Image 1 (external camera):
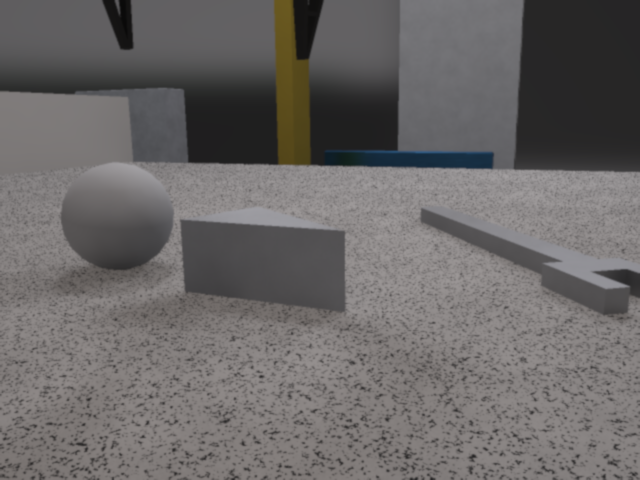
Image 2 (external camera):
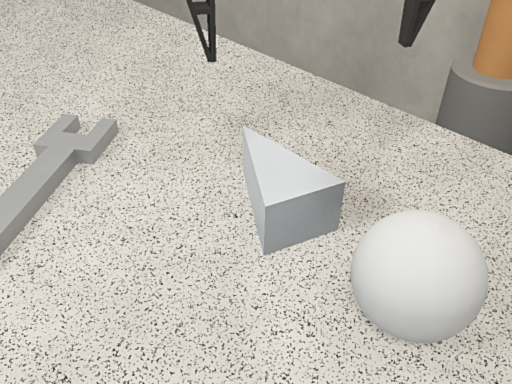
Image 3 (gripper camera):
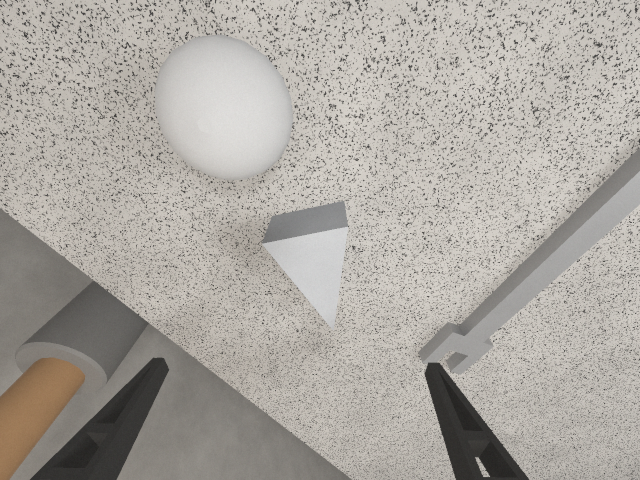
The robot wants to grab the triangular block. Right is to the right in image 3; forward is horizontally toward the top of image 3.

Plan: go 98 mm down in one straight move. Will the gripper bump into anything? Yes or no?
No
